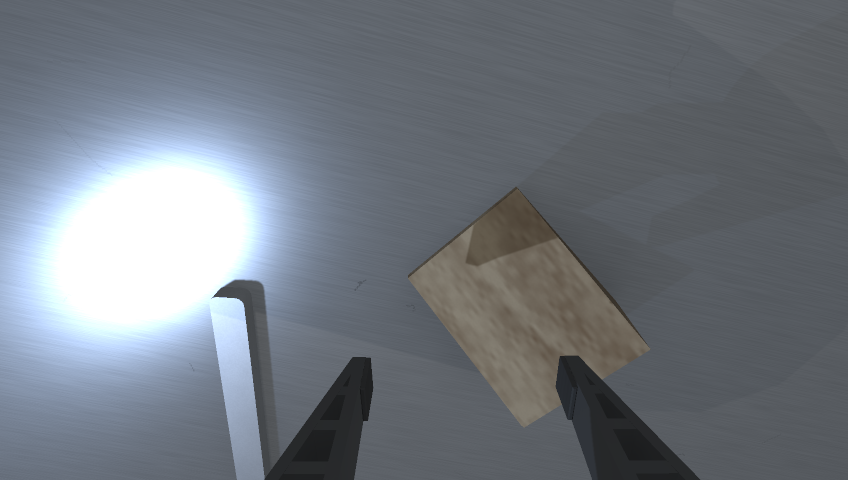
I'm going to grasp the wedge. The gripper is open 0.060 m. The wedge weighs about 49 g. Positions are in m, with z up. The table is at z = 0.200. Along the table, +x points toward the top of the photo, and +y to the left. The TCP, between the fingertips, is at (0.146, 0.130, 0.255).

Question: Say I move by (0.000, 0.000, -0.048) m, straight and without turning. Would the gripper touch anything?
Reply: Yes.
